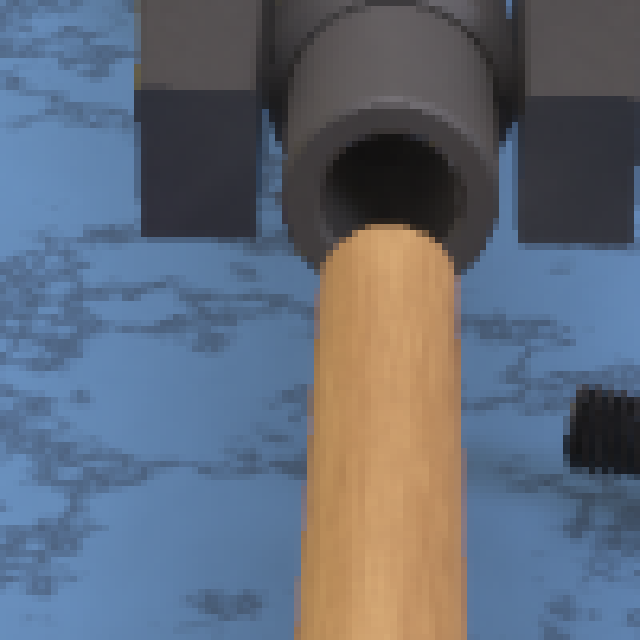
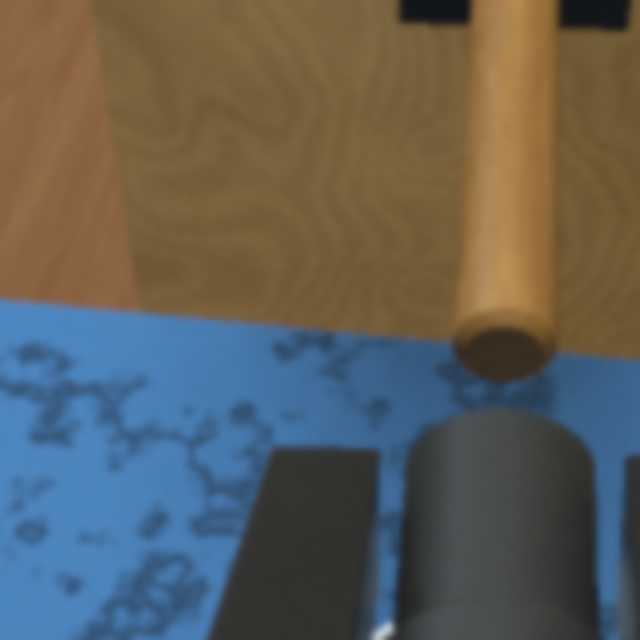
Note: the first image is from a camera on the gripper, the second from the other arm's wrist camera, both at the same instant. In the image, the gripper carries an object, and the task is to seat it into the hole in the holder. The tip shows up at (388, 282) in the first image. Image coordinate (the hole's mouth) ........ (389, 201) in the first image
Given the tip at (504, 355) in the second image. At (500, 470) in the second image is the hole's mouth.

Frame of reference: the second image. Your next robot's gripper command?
It's lined up and straight, so slide it straight in.
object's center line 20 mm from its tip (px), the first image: (385, 452)
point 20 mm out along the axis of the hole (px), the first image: (387, 353)
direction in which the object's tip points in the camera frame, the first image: [-0.05, -0.34, 0.94]
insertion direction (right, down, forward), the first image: [-0.05, -0.34, 0.94]
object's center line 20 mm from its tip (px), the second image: (509, 175)
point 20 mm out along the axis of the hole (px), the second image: (506, 268)
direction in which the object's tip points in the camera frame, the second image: [0.02, 0.60, -0.80]
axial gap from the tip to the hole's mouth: 11.0 mm
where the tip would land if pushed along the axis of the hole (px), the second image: (500, 471)
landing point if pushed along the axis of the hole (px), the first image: (389, 203)
